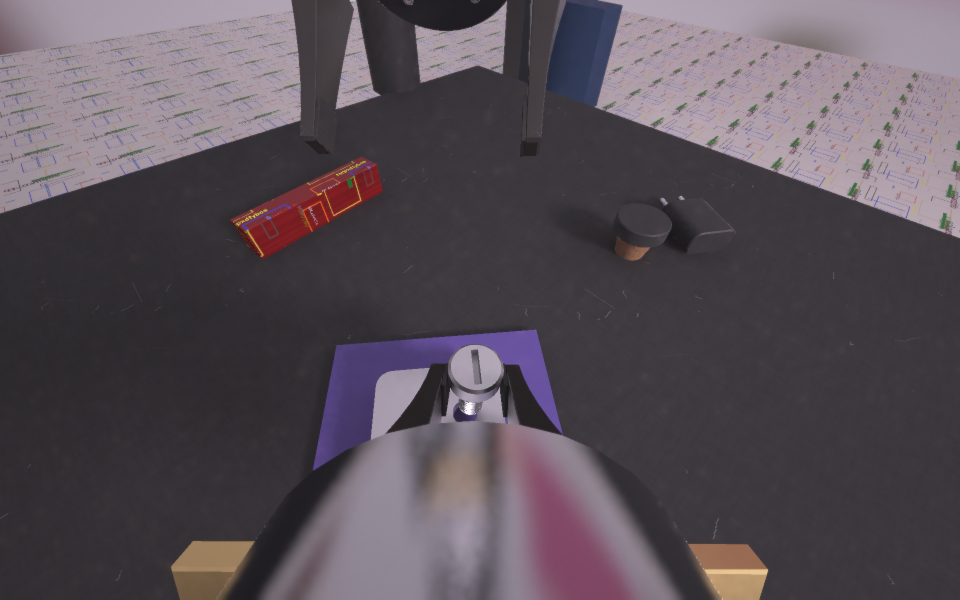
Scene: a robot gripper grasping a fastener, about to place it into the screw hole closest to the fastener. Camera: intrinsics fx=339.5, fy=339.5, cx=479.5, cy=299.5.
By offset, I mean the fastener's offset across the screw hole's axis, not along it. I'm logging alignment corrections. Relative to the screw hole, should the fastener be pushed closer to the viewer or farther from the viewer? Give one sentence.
It should be pushed closer to the viewer.
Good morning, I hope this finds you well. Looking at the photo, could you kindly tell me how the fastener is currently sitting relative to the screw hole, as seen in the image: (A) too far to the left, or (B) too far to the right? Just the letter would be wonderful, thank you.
B
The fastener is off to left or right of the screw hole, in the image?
Right
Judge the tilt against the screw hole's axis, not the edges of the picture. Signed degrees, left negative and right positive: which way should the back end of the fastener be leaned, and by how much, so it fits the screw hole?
-4°
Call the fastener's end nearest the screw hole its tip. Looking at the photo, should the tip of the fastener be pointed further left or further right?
It should be pointed further right.
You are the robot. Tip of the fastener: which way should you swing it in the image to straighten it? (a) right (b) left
a
